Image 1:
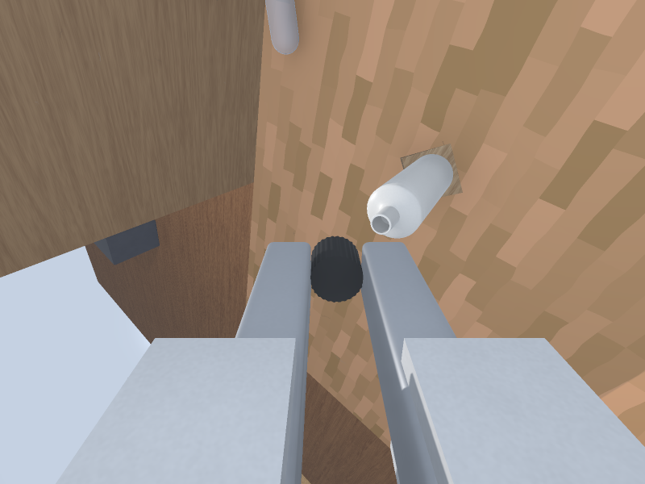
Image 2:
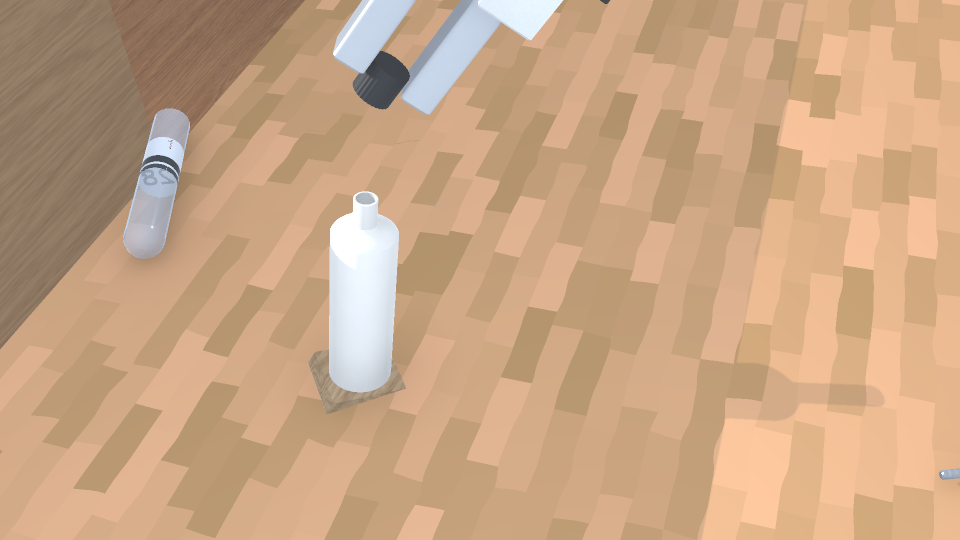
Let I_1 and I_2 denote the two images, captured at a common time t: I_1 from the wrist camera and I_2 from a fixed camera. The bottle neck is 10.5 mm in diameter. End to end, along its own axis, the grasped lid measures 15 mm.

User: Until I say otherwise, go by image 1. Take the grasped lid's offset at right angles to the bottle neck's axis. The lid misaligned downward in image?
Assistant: No
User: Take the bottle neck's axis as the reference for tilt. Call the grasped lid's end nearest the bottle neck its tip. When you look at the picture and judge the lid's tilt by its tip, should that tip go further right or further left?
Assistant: The tip should go further right.
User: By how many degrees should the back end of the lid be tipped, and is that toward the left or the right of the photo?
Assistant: 30°, toward the left.
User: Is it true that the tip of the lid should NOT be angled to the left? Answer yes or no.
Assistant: yes
